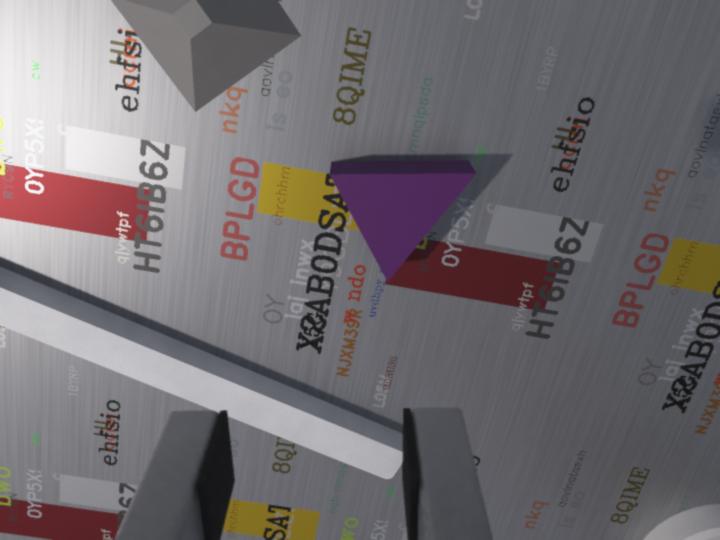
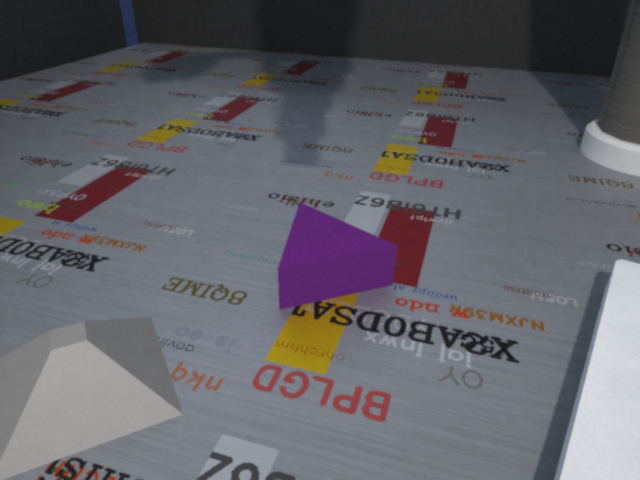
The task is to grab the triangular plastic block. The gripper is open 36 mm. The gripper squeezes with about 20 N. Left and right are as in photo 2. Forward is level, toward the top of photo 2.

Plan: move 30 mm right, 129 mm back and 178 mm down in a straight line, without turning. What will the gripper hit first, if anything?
The hammer
